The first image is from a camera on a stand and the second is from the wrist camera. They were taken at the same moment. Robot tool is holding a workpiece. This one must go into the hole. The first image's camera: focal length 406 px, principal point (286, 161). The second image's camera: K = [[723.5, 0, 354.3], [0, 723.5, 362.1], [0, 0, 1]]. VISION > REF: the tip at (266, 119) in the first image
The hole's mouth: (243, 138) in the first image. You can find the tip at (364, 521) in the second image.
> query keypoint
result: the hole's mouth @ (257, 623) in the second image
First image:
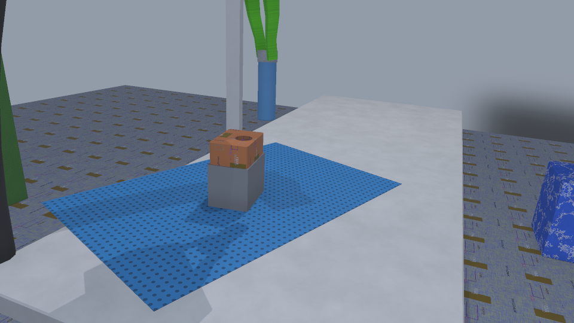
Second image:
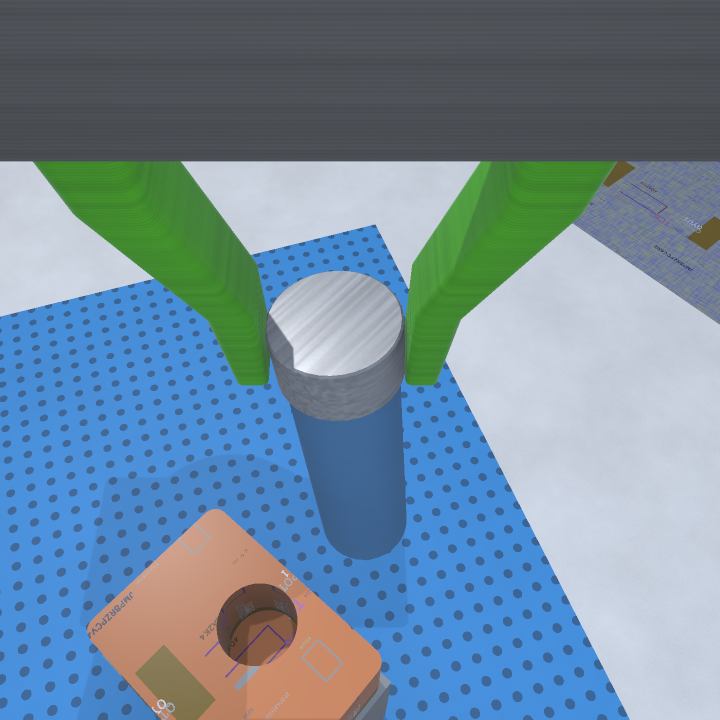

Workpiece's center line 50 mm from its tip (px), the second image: (353, 447)
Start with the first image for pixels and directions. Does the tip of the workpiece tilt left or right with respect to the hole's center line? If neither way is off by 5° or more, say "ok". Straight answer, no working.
ok
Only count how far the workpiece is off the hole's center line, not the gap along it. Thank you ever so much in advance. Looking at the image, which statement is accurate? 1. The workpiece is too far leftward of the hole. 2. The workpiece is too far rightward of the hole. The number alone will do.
2
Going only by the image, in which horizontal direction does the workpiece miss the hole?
Rightward
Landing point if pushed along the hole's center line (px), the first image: (265, 143)
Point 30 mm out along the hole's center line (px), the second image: (247, 597)
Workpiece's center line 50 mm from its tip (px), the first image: (266, 87)
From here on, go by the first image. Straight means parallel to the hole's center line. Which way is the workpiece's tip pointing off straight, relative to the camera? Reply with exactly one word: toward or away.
toward
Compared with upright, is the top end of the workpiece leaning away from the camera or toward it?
away
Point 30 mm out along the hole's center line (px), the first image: (243, 120)
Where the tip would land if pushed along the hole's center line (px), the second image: (363, 563)
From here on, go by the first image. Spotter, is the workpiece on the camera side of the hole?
Yes
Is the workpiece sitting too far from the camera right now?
No
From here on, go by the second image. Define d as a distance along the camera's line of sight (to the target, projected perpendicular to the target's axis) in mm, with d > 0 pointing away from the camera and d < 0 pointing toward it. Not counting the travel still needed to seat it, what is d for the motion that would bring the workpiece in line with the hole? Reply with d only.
-14.8
